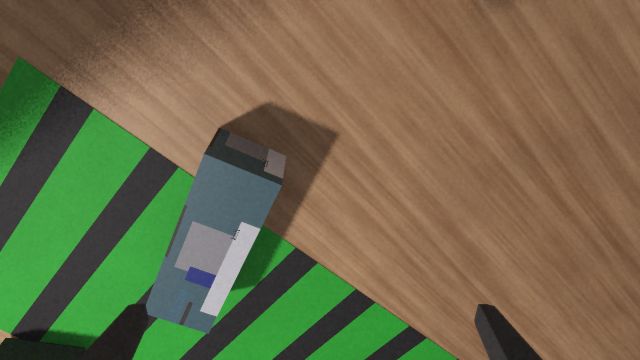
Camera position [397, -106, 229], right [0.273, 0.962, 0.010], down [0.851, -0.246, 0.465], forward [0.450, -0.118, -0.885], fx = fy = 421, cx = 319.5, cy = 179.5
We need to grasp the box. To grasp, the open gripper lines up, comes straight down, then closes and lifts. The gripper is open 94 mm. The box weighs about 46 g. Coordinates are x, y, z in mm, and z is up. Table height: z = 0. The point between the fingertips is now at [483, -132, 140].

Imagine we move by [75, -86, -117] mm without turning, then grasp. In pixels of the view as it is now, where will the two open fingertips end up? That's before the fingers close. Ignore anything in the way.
[142, 286] and [291, 287]

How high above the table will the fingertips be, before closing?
23 mm

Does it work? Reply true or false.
true
